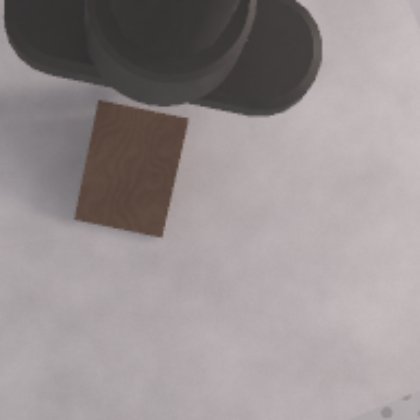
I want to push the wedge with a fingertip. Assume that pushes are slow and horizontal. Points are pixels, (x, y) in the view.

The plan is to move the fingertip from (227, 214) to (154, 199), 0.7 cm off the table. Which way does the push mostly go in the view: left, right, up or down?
left

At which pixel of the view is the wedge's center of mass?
(133, 156)

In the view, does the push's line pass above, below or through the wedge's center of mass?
Below it

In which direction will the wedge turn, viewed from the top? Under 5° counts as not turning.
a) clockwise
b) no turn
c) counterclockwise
a
